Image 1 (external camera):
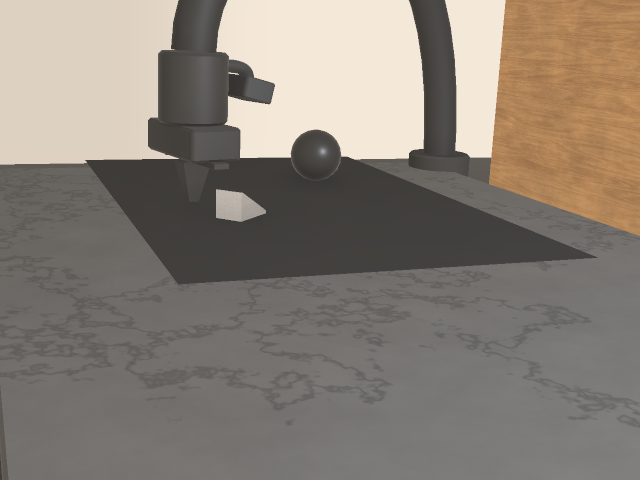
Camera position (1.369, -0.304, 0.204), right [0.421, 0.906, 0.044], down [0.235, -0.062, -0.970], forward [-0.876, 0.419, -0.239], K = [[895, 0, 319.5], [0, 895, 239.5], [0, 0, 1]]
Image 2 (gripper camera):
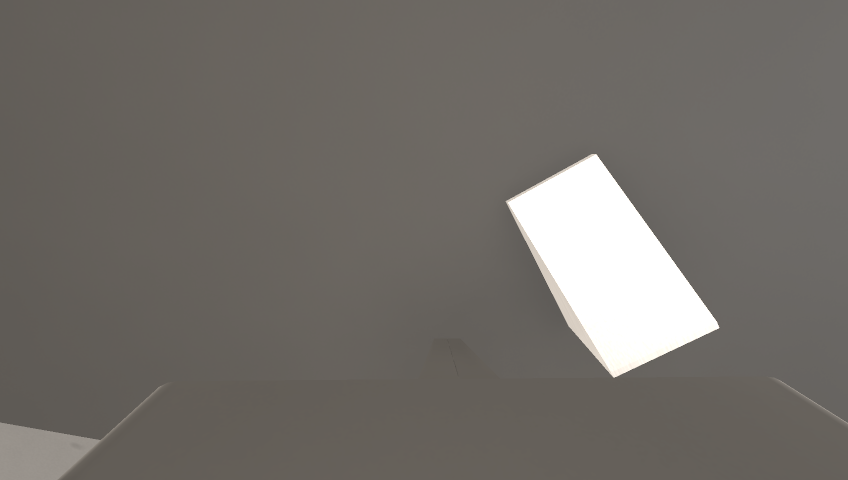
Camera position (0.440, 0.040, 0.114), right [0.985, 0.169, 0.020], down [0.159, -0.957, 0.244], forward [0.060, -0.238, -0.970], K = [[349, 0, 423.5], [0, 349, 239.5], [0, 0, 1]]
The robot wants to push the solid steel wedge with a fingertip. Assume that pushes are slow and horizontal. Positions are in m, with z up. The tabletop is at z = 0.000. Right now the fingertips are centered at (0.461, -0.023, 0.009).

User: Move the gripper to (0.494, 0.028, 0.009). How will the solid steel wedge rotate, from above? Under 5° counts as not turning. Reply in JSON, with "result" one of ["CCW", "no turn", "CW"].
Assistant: {"result": "CW"}
